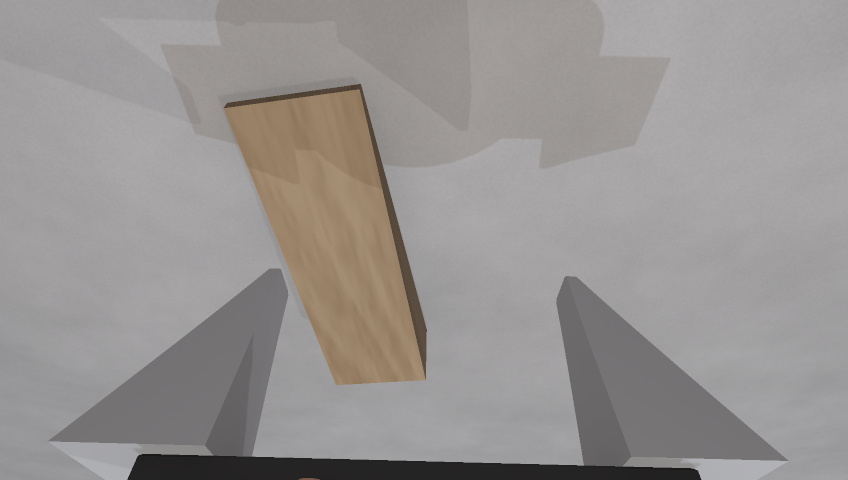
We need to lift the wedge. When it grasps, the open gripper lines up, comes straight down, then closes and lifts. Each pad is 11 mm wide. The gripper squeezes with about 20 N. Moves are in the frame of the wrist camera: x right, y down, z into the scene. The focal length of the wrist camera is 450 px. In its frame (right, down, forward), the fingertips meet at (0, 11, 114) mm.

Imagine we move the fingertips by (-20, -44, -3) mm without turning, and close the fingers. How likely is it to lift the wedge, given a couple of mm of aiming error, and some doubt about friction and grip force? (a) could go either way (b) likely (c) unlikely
c

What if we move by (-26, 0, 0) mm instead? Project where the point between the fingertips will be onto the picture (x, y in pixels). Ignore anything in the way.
(319, 284)

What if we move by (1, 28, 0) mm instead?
(427, 396)

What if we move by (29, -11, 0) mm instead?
(536, 239)

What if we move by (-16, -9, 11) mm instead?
(365, 246)

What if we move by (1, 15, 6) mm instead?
(424, 337)

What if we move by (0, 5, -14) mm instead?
(422, 314)

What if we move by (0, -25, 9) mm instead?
(422, 190)

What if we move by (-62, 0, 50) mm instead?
(254, 270)
